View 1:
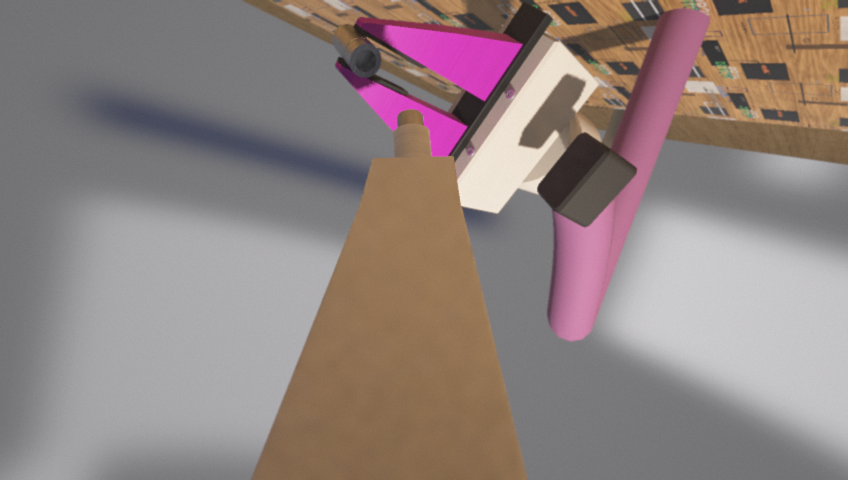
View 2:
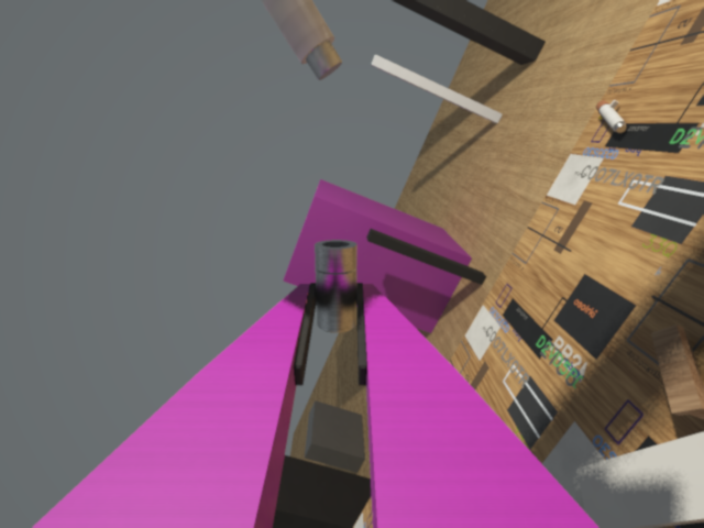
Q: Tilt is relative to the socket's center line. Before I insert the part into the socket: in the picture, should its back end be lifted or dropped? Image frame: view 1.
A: Lifted

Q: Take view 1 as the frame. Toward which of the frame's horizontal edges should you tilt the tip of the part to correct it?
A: Toward the bottom edge

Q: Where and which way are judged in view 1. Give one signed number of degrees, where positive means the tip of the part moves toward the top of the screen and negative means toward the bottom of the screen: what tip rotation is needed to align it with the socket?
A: -29

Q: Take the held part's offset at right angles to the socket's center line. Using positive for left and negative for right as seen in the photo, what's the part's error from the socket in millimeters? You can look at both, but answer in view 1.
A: +1.4 mm

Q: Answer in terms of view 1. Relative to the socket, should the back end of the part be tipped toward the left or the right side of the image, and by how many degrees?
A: Toward the right side, 17 degrees

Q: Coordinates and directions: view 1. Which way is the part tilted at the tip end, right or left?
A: Right

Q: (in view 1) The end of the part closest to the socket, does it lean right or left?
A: It leans right.
